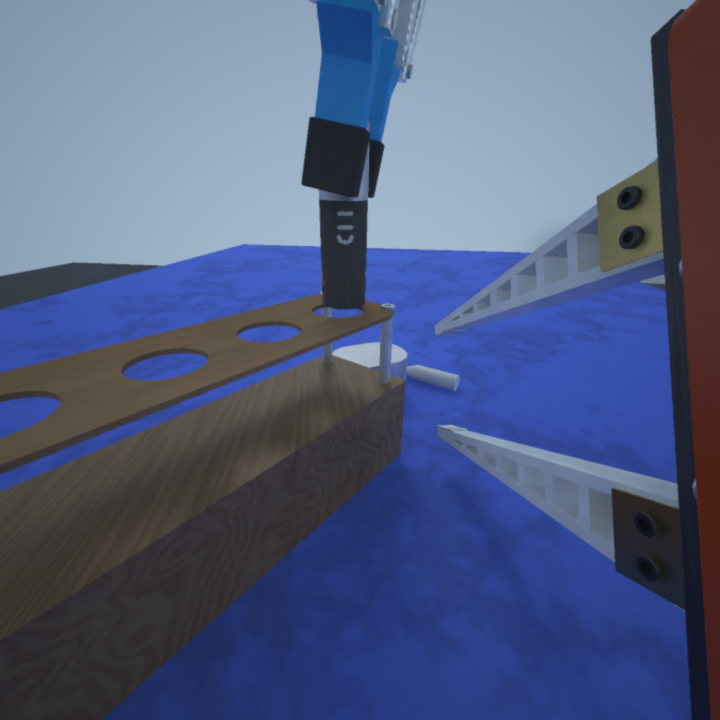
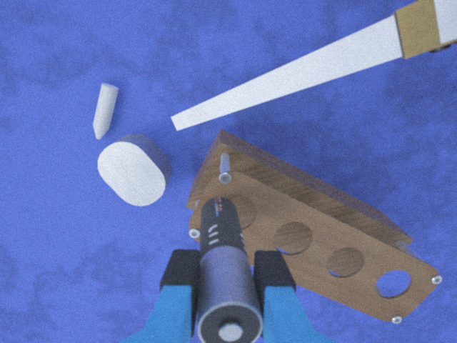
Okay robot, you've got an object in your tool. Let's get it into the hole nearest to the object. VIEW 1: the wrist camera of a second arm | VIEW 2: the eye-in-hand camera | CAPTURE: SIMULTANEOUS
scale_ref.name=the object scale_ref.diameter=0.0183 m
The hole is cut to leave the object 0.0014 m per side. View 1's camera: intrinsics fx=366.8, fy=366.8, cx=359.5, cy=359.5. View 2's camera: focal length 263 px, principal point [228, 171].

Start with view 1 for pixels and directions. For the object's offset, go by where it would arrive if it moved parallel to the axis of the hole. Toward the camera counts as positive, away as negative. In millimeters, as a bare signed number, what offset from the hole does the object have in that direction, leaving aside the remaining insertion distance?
-8.1
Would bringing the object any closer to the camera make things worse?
No
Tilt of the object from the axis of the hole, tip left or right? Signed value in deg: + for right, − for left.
0
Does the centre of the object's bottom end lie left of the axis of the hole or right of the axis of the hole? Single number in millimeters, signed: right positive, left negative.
2.5
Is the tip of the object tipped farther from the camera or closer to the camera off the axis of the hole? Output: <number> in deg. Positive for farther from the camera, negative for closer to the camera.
4
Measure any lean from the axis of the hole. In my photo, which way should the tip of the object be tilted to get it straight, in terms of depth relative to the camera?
Toward the camera
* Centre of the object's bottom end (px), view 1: [343, 302]
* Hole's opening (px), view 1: [338, 309]
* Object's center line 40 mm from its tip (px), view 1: [343, 200]
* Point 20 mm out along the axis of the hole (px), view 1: [337, 258]
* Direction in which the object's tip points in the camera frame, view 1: [-0.02, 0.89, 0.46]
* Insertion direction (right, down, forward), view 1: [-0.01, 0.92, 0.40]
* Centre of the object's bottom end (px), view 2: [219, 213]
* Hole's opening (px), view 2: [235, 213]
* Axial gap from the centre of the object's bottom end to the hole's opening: 0.7 mm
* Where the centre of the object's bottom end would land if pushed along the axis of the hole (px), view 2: [219, 212]
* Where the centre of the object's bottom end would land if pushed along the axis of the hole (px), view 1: [343, 304]
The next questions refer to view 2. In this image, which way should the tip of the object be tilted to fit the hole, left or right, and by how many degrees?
Right, 4 degrees
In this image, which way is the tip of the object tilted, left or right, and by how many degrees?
Left, 4 degrees
